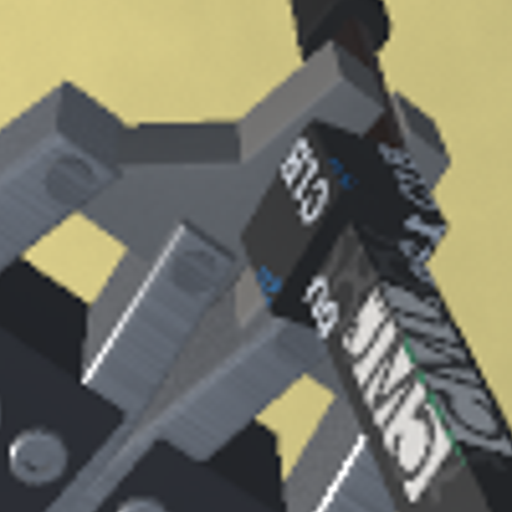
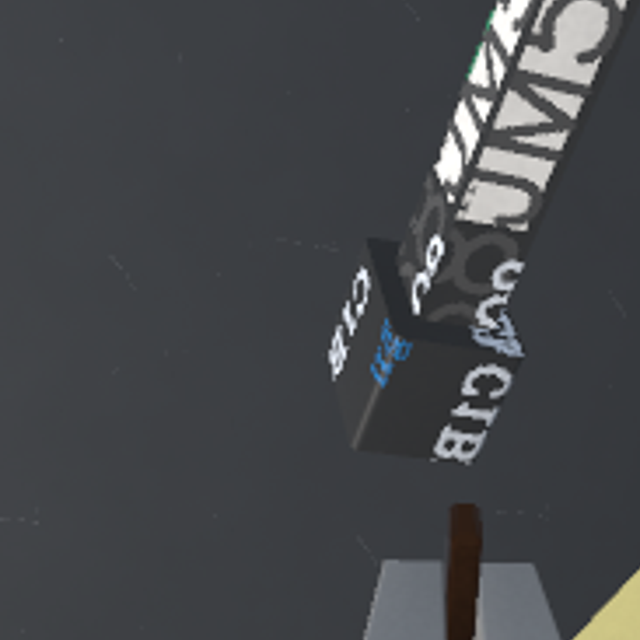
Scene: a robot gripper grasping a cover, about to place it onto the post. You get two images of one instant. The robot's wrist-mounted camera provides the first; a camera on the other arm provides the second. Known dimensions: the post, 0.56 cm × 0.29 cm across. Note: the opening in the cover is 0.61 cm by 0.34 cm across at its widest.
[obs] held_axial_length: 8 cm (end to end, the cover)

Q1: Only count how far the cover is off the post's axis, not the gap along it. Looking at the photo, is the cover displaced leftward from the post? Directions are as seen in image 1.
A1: Yes
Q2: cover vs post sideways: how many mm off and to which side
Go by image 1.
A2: 5.6 mm, left
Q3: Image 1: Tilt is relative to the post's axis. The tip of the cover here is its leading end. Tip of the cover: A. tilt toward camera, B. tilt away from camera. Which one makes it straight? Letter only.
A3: B
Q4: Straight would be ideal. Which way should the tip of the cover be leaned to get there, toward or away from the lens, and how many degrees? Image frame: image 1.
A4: Away from the lens, 15°
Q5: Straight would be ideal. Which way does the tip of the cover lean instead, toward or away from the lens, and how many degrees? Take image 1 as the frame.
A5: Toward the lens, 15°
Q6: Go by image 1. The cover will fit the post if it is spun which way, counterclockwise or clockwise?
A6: clockwise
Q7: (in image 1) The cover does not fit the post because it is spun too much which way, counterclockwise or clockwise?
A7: counterclockwise
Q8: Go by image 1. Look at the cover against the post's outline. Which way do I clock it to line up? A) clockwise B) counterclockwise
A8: A
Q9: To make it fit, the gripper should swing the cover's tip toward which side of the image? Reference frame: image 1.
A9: Right
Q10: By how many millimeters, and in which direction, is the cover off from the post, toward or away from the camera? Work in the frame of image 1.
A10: 4.0 mm toward the camera
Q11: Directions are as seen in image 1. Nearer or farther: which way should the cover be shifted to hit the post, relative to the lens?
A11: Farther
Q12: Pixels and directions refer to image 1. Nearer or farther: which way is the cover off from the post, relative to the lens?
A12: Nearer
